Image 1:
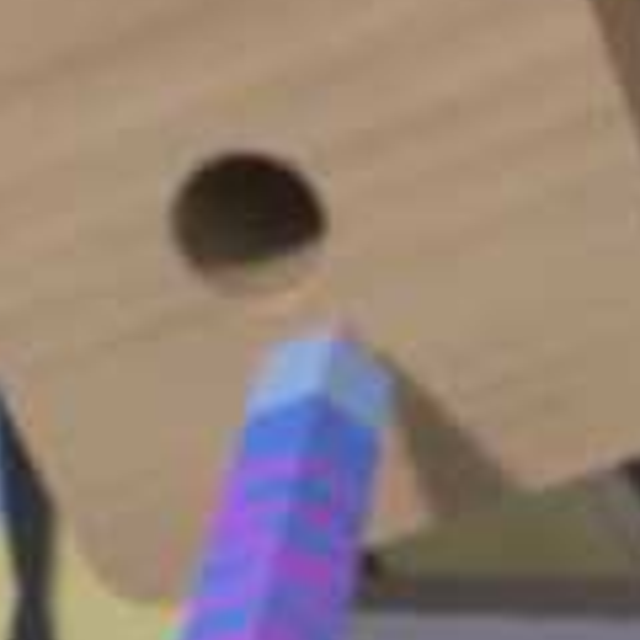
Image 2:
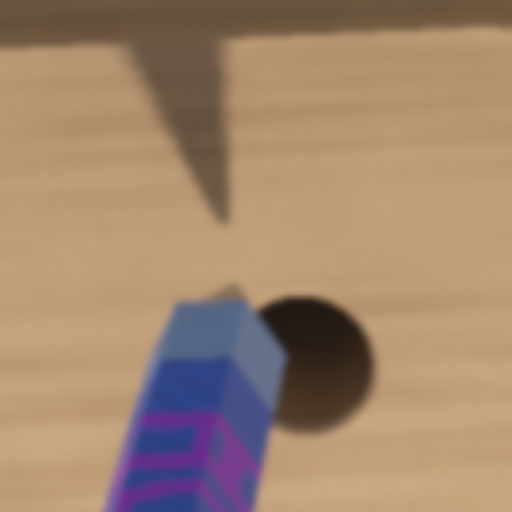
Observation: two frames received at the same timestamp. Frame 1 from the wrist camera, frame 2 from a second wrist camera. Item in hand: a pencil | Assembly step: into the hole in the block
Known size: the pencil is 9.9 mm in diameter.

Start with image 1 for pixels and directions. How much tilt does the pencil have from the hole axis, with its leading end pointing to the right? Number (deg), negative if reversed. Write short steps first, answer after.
Leading end at (343, 325)
50 mm back along its center line: (266, 632)
If it were straight, that would be at (266, 632)
The difference has a component of 0.0 px to the left
At about 17.32 px/mm, that's 0.0 / 17.32 = 0.0 mm
Its rear end leans asin(0.0 / 50) = 0° that way
Answer: 0
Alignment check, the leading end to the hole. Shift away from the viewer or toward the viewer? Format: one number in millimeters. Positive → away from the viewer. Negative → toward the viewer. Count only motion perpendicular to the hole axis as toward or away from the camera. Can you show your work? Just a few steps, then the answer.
Image 1: leading end at (343, 325), hole at (250, 230)
Image 2: leading end at (233, 290), hole at (303, 364)
Let g be the gap along the axis, d the offset away from image 1's camera, and s the offset to the right in image 1
s ≈ 8.1 mm
In image 1 it looks 3.9 mm out along the axis: 0.35 g + 0.94 d - 0.04 s = 3.9
In image 2 it looks -4.3 mm out along the axis: 0.37 g - 0.85 d - 0.37 s = -4.3
Solving: g = 3.7 mm, d = 3.1 mm
Answer: -3.1
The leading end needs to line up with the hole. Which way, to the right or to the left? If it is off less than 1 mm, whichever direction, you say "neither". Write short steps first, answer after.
Leading end at (343, 325), hole at (250, 230)
Gap along the axis ≈ 3.7 mm
Pushed straight in, it lands at (348, 306)
Its miss has a component of 114.6 px to the right
Scale that way ≈ 14.22 px/mm
Offset = 114.6 / 14.22 = 8.1 mm
Answer: left
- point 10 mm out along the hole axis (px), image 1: (234, 279)
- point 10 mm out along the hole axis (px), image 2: (293, 413)
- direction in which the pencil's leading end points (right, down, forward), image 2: [0.01, -0.54, 0.84]
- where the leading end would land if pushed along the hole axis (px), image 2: (238, 273)
